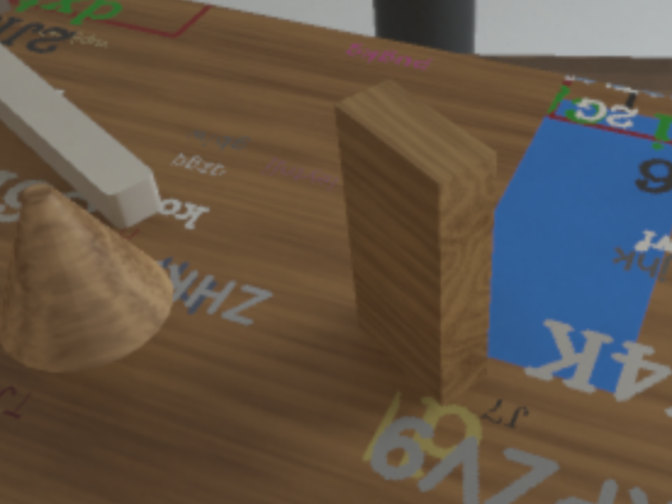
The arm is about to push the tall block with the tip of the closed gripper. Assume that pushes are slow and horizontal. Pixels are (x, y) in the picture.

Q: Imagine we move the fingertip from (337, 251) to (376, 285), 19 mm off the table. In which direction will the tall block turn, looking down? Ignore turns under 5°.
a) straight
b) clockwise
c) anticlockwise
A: a
